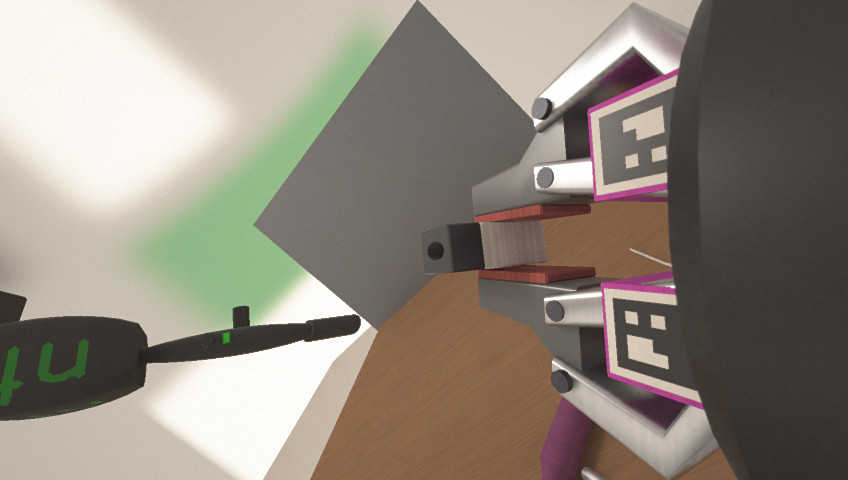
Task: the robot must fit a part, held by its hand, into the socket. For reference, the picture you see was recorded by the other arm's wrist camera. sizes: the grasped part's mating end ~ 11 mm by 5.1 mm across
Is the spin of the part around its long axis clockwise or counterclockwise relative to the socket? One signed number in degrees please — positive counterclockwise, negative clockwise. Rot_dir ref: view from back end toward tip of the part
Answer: 17
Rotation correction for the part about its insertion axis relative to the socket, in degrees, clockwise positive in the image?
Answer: +17
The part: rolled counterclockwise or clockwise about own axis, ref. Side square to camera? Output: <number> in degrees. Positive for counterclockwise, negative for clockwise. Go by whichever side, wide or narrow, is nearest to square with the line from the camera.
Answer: 9
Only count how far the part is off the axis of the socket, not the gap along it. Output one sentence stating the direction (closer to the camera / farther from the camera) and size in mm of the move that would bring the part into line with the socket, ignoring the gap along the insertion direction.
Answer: Move it 6 mm closer to the camera.
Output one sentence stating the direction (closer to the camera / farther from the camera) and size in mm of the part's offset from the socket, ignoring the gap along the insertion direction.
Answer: The part is 6 mm farther from the camera.
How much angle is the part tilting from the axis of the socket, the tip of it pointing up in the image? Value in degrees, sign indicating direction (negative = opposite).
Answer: -2
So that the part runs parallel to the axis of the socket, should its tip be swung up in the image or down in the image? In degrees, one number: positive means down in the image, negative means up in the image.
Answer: -2
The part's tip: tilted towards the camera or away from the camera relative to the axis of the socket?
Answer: Away
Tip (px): [353, 324]
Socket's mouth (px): [434, 251]
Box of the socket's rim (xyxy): [427, 241, 443, 260]
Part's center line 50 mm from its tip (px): [86, 364]
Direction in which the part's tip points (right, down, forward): [0.82, 0.01, 0.57]
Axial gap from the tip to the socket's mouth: 0.024 m
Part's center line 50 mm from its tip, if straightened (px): [109, 363]
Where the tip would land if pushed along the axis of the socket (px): [434, 311]
